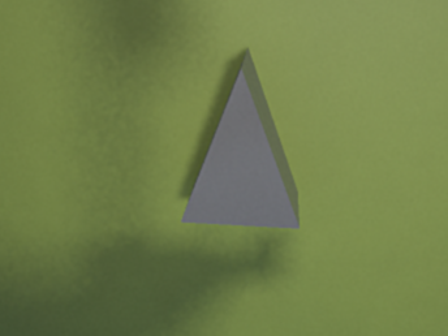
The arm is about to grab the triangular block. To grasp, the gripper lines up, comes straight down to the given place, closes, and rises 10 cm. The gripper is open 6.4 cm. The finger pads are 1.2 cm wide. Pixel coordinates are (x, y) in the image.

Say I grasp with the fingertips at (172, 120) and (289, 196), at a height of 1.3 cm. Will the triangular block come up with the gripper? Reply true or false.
false
